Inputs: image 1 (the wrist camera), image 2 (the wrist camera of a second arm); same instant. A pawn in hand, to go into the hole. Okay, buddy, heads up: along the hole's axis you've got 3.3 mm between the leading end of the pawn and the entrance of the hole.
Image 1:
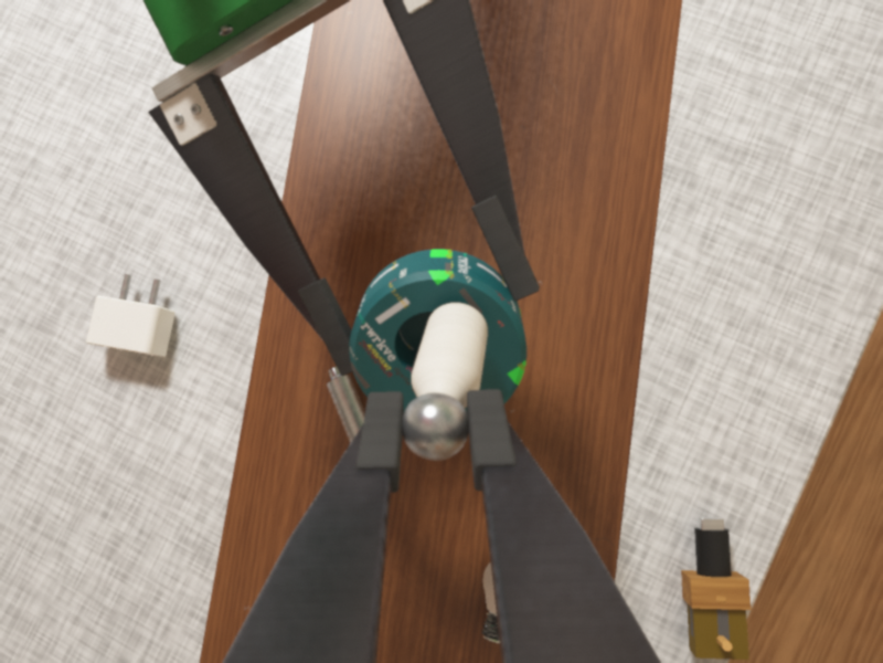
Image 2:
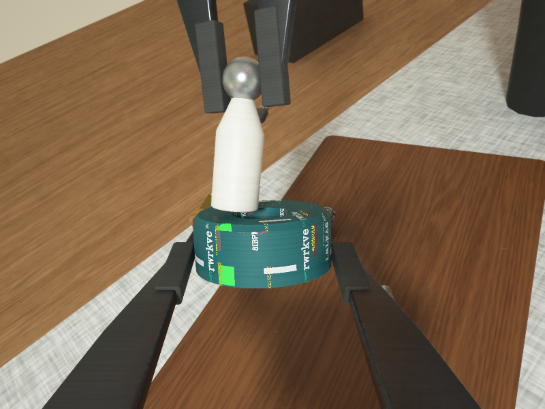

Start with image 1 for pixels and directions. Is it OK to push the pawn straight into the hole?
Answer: No. Swing the pawn's tail end 5.8° right and 4.5° closer to the camera, pivoting on its leading end. Move the pawn 9 mm left and 8 mm farther from the camera. Then push it straight in.
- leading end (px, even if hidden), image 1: (457, 329)
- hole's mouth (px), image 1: (431, 345)
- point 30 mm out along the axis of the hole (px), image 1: (427, 386)
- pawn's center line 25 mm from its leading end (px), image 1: (448, 367)
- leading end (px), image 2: (234, 208)
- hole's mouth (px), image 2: (261, 212)
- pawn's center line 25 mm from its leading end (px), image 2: (238, 152)
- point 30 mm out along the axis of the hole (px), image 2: (258, 147)
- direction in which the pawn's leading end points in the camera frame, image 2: [-0.09, 0.98, 0.16]
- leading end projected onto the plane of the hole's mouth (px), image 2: (234, 215)
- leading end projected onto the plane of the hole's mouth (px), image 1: (457, 325)
